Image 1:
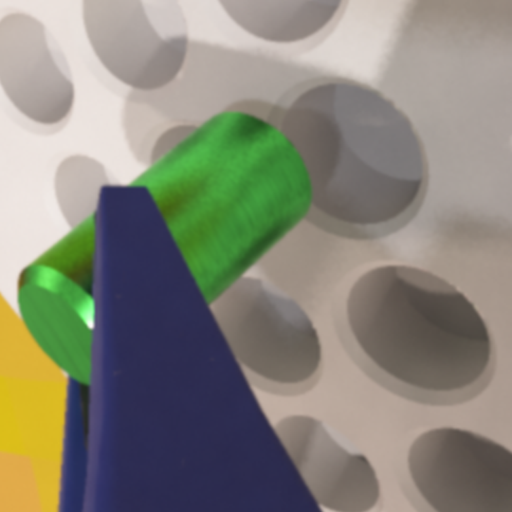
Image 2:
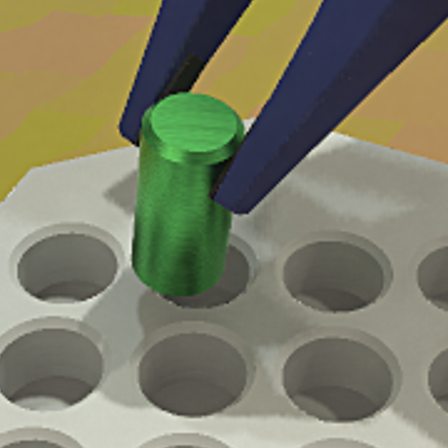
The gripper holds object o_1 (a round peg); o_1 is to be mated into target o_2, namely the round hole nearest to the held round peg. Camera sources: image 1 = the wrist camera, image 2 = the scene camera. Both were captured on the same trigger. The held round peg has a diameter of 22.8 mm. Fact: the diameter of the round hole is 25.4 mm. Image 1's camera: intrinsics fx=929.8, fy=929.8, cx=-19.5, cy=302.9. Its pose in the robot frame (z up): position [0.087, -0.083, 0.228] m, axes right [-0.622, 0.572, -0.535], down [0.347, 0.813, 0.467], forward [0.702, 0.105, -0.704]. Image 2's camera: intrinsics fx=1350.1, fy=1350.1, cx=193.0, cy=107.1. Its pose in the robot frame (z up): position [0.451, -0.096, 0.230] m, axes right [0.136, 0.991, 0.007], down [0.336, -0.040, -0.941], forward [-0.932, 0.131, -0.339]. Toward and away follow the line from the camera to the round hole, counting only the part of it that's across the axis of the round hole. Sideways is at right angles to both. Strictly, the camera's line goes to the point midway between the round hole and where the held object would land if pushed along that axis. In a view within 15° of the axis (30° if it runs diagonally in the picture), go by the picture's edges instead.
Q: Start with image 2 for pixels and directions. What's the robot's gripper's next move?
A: Tilt the round peg's tail end 5.2° to the left and 5.1° away from the viewer, pivoting on its tip. Shift the round peg 5.3 mm to the right and 8.2 mm away from the viewer. Then push it straight in.

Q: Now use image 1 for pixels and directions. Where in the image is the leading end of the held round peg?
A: (259, 165)

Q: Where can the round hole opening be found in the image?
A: (340, 161)

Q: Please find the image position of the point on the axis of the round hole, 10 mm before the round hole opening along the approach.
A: (306, 188)

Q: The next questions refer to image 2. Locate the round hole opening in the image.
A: (199, 266)

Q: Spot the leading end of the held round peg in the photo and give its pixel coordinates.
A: (177, 264)

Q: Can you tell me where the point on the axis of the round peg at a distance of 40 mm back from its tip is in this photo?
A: (191, 146)

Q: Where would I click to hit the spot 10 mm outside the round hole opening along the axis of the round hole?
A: (199, 236)

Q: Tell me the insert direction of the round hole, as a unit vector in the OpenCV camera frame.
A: [0.01, 0.79, 0.61]

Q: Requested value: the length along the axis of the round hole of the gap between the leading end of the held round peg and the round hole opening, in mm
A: 8.5 mm

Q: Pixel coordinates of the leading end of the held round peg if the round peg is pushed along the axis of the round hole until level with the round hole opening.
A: (178, 290)

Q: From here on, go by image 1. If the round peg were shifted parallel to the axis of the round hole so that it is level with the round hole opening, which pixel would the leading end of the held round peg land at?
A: (288, 144)
